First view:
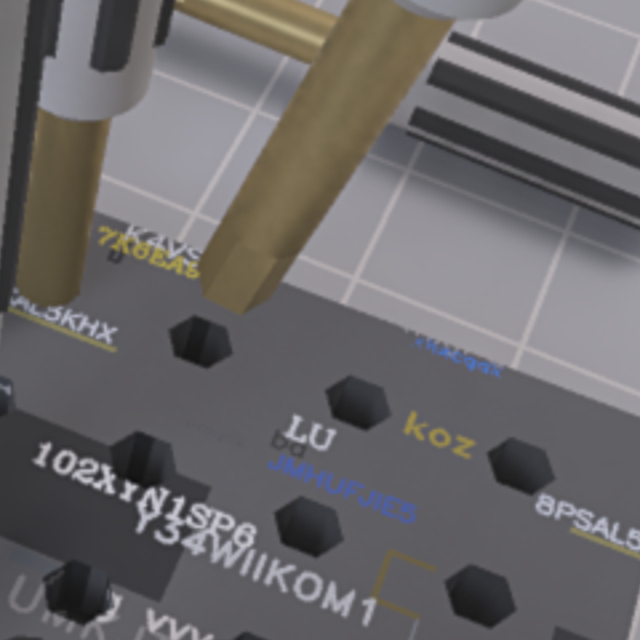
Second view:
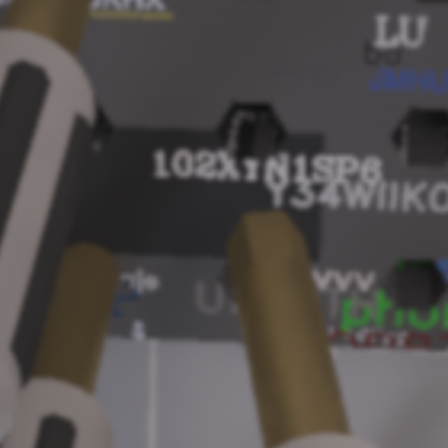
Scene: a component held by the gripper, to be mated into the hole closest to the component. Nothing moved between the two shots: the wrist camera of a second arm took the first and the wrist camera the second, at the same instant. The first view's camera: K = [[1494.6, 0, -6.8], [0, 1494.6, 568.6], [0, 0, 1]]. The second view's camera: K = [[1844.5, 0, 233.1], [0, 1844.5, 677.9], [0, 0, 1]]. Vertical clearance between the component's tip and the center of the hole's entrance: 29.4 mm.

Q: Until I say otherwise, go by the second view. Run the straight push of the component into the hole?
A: No. Tilt the component's back end 10 deg to the left, pivoting on its leading end. Turn it 3 deg clockwise, as seen from its back end. Move the component 3.0 mm to the left and 3.6 mm away from the viewer. Then push it straight in.
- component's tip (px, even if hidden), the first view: [230, 284]
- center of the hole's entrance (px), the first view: [143, 459]
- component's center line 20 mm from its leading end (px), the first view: [311, 154]
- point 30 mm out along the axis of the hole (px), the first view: [190, 290]
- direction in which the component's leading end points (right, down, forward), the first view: [-0.23, 0.43, 0.87]
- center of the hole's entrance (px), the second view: [251, 131]
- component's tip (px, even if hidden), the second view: [264, 239]
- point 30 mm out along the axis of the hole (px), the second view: [232, 267]
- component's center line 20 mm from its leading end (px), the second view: [287, 347]
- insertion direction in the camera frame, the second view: [0.08, -0.70, 0.71]
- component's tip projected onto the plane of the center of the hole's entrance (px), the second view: [279, 107]
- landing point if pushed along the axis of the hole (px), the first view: [178, 450]
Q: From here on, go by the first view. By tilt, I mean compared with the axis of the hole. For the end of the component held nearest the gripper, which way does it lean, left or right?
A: right
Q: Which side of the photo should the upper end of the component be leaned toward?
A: The left.
